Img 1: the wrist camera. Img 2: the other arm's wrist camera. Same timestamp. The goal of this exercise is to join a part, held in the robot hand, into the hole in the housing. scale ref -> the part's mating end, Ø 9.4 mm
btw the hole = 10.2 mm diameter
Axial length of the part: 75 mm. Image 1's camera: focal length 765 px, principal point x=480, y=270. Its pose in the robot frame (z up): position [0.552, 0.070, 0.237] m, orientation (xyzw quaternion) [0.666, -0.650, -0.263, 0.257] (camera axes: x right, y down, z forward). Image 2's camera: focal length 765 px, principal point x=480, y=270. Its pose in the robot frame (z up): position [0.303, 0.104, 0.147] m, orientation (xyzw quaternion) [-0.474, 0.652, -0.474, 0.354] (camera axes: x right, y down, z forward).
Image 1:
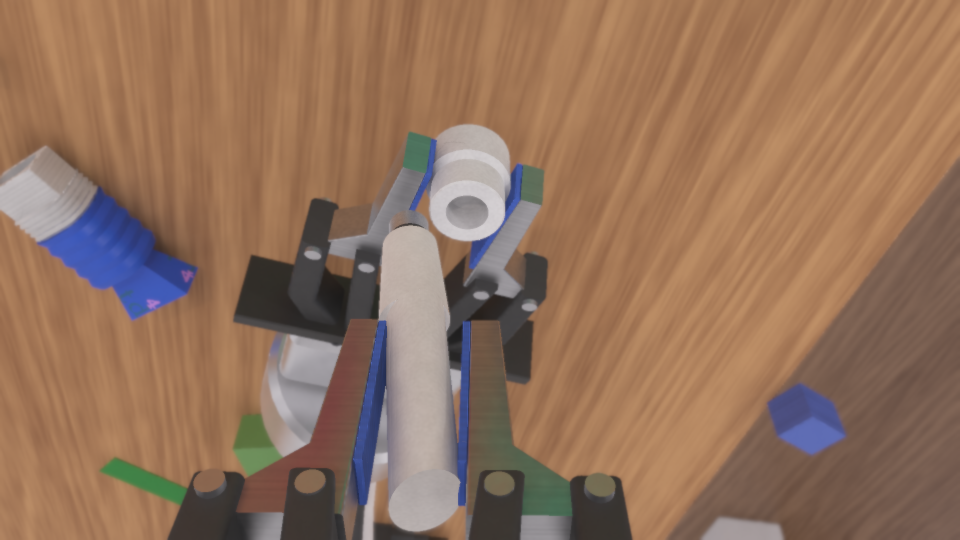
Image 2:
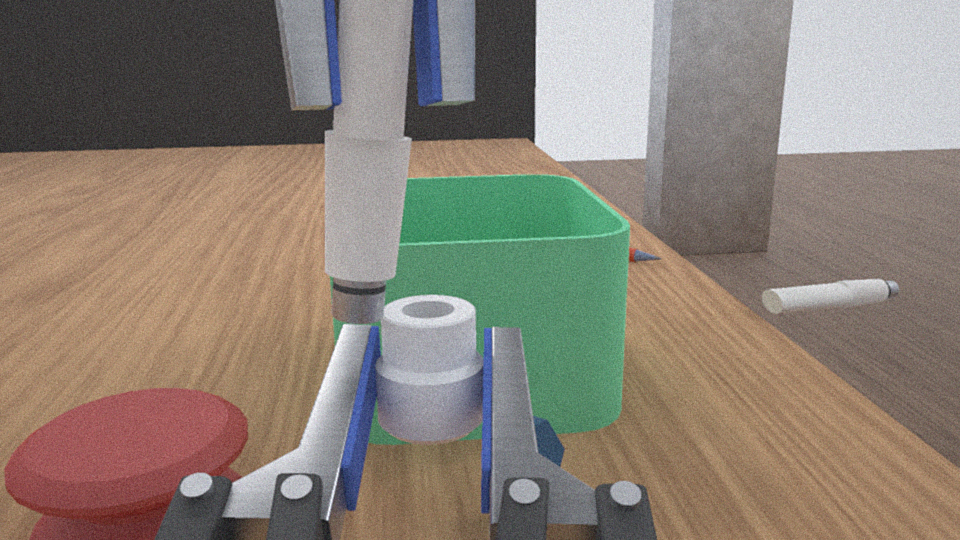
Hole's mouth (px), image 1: x=467, y=212
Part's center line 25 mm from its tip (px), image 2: x=365, y=179
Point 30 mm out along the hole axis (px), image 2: x=423, y=152
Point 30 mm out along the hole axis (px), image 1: x=464, y=301
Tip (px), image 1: x=408, y=225

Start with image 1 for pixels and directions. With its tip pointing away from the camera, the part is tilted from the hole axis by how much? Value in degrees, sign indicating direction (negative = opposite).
+1
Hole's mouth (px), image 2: x=428, y=309
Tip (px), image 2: x=357, y=316

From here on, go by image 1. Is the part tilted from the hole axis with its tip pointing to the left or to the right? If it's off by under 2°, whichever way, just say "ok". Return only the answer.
Left

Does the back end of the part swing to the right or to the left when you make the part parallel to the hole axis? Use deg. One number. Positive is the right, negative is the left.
-6

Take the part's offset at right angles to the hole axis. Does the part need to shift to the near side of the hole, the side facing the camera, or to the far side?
near

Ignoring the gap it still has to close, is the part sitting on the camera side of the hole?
No
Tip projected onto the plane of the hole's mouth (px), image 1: x=409, y=221
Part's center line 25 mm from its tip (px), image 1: x=413, y=296
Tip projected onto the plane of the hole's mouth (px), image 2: x=357, y=322
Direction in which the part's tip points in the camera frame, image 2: [-0.10, 0.97, 0.23]

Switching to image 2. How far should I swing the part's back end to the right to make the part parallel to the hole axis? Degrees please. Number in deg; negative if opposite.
-6
